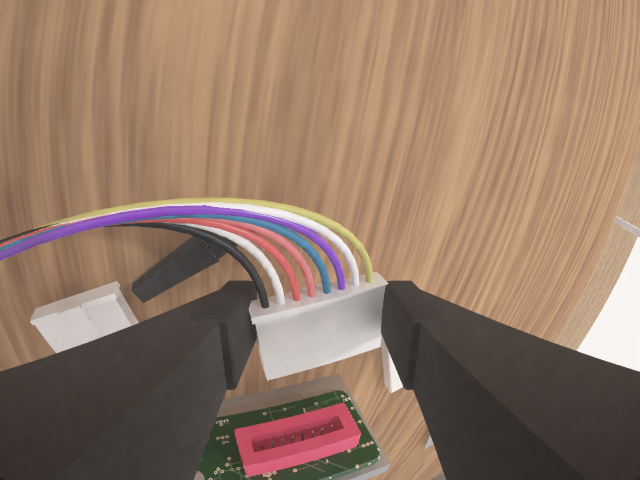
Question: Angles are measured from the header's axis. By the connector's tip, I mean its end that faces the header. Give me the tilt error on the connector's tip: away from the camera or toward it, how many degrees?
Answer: Toward the camera, 2°

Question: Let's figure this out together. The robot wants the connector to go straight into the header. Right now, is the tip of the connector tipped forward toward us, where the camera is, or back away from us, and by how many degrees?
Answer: Forward toward us, 2 degrees.

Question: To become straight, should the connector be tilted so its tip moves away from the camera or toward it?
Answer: It should be tilted so its tip moves away from the camera.

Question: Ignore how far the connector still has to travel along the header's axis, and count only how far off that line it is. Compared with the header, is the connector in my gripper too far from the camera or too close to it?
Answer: It's too far from the camera.

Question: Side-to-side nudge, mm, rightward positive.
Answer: -6.4 mm

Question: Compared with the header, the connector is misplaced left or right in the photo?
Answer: Right

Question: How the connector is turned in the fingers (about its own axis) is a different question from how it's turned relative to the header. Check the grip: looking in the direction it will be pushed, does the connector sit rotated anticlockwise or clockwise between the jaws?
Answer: It sits rotated anticlockwise between the jaws.

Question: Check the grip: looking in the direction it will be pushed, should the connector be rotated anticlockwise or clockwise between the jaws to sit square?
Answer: It should be rotated clockwise between the jaws.

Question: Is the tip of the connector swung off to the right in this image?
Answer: Yes.

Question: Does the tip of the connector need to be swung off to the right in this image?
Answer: No.
